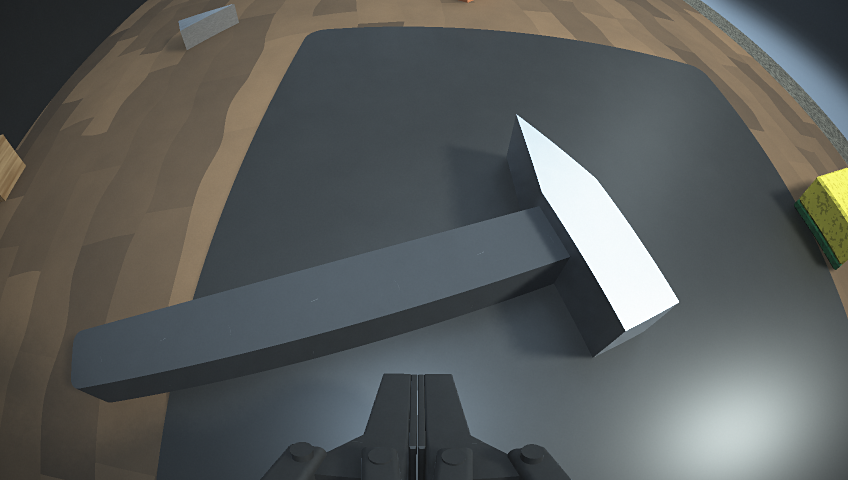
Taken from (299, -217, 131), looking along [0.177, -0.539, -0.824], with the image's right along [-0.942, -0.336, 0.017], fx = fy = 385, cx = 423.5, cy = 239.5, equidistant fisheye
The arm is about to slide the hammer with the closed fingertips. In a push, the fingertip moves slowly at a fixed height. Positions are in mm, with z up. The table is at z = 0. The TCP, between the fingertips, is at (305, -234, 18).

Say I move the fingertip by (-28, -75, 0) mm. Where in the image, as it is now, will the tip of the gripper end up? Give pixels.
(557, 236)

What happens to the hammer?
It slides, and turns clockwise by about 10° (seen from above).

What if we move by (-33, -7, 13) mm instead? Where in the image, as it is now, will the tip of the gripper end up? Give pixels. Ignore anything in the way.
(546, 411)
